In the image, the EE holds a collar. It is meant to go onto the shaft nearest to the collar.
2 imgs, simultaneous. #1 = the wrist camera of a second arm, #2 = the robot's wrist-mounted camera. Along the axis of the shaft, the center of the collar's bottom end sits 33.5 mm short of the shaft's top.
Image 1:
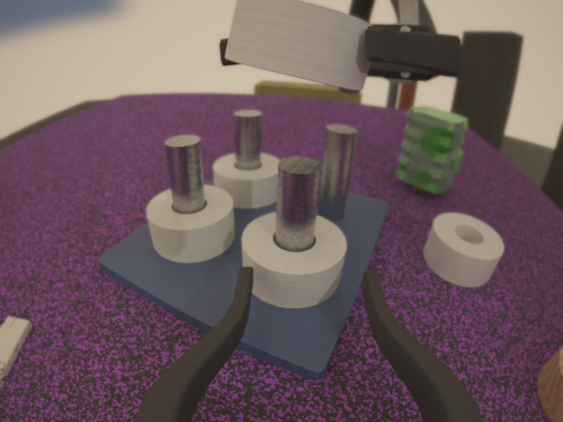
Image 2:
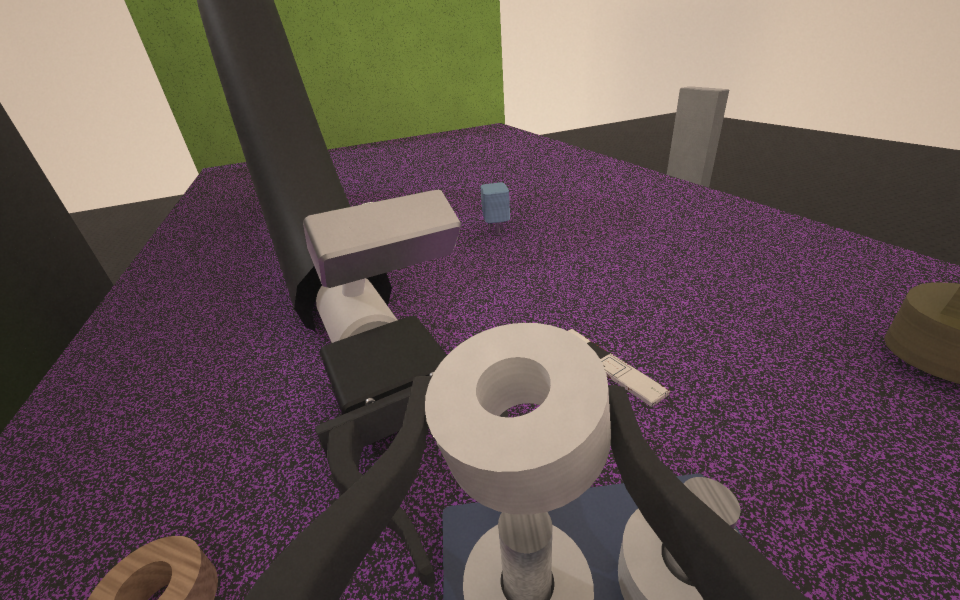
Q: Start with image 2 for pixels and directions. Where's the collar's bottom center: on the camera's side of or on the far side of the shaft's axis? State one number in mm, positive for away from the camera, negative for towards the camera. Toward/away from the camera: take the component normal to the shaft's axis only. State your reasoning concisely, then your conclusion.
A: Image 2: bottom at (525, 431), shaft at (525, 525)
Image 1: bottom at (294, 70), shaft at (300, 164)
Let g be the gap along the axis, d the offset away from image 2's camera, and s the offset to the right in image 2
s ≈ 1.0 mm
In image 2 it looks 21.8 mm out along the axis: 0.5 g + 0.87 d - 0.01 s = 21.8
In image 1 it looks 29.1 mm out along the axis: 0.92 g - 0.34 d + 0.19 s = 29.1
Solving: g = 33.6 mm, d = 5.8 mm
Answer: +5.8
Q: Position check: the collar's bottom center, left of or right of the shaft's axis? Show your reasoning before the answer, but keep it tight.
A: Bottom at (525, 431), shaft at (525, 525)
Gap along the axis ≈ 33.5 mm
Pushed straight on, it lands at (527, 506)
Its miss has a component of 3.2 px right
Scale that way ≈ 3.36 px/mm
Offset = 3.2 / 3.36 = 1.0 mm
Answer: Right
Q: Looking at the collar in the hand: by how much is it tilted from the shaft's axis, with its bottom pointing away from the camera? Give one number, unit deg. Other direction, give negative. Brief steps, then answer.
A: Bottom at (525, 431)
10 mm back along its center line: (518, 408)
If it were straight, that would be at (524, 403)
The difference has a component of 3.6 px towards the camera
At about 2.98 px/mm, that's 3.6 / 2.98 = 1.2 mm
Its back end leans asin(1.2 / 10) = 7° that way, so its bottom points away from the camera
Answer: +7
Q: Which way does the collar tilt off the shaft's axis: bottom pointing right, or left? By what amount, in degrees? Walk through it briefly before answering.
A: Bottom at (525, 431)
10 mm back along its center line: (518, 408)
If it were straight, that would be at (524, 403)
The difference has a component of 5.6 px left
At about 4.02 px/mm, that's 5.6 / 4.02 = 1.4 mm
Its back end leans asin(1.4 / 10) = 8° that way, so its bottom points right
Answer: Right, 8 degrees
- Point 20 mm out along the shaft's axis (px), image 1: (304, 110)
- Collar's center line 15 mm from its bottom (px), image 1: (305, 25)
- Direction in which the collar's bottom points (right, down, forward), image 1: [-0.22, 0.84, 0.49]
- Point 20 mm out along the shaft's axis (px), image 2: (523, 483)
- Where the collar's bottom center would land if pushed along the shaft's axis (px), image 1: (288, 169)
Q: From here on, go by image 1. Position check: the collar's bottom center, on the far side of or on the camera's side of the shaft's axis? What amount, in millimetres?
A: Camera's side, 4.6 mm
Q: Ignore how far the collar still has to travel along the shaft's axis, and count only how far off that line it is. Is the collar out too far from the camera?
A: No
